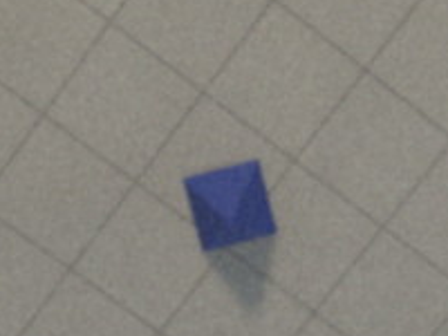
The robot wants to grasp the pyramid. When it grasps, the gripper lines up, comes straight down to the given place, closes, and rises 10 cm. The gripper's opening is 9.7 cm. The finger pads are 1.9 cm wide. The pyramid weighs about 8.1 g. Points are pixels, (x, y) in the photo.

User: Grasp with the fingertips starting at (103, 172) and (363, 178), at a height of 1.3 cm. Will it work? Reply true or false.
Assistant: false
